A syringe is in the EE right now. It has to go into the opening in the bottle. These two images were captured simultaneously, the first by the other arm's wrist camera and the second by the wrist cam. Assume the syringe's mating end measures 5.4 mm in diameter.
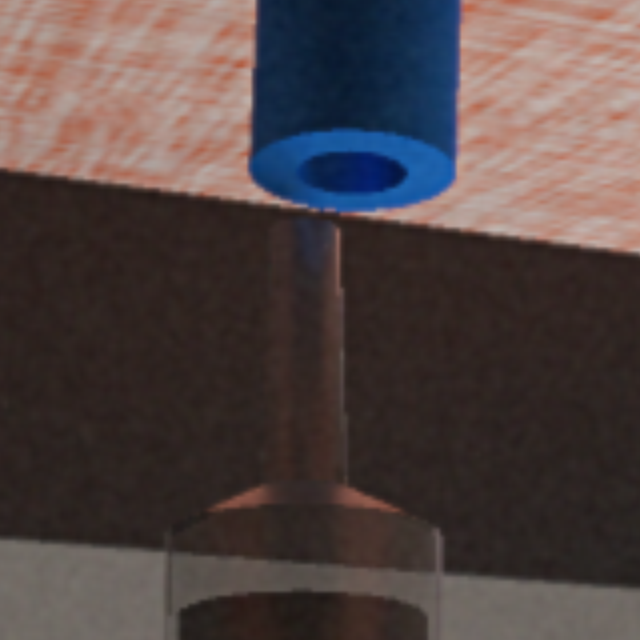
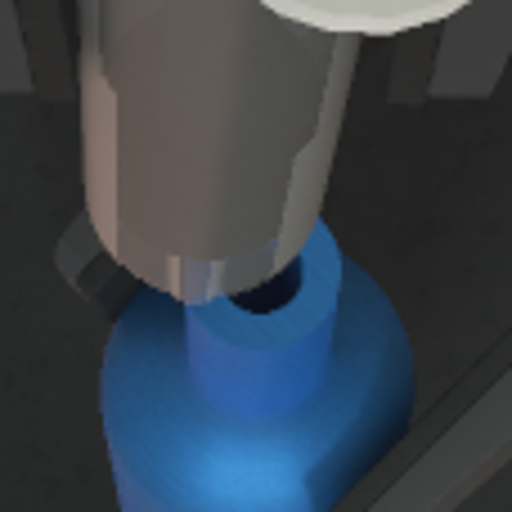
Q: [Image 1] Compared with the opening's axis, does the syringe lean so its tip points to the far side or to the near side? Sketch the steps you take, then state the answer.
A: If it were straight, the syringe would be seen about 69° from end-on
It's seen about 67° from end-on
Its back end leans 69 - 67 = 2° to the near side, so its tip points to the far side
Final answer: far side
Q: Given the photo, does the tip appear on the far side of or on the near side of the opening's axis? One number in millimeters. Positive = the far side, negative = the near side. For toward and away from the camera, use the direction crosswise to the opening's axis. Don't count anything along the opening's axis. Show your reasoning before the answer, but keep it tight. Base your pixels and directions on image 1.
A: Image 1: tip at (304, 230), opening at (351, 173)
Image 2: tip at (194, 278), opening at (261, 272)
Let g be the gap along the axis, d the offset away from image 1's camera, and s the offset to the right in image 1
s ≈ -2.8 mm
In image 1 it looks 3.6 mm out along the axis: 0.93 g + 0.38 d = 3.6
In image 2 it looks -0.6 mm out along the axis: 0.34 g - 0.66 d - 0.67 s = -0.6
Solving: g = 1.9 mm, d = 4.7 mm
Final answer: +4.7
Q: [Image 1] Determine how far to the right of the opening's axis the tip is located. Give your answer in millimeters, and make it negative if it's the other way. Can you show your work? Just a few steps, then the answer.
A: Tip at (304, 230), opening at (351, 173)
Gap along the axis ≈ 2.0 mm
Pushed straight in, it lands at (305, 200)
Its miss has a component of 44.8 px left
Scale that way ≈ 16.17 px/mm
Offset = 44.8 / 16.17 = 2.8 mm
Final answer: -2.8
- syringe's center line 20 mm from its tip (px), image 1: (303, 539)
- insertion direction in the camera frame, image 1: [0.05, -0.99, 0.14]
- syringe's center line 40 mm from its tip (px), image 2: (216, 48)
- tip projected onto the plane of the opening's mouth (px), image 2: (195, 287)
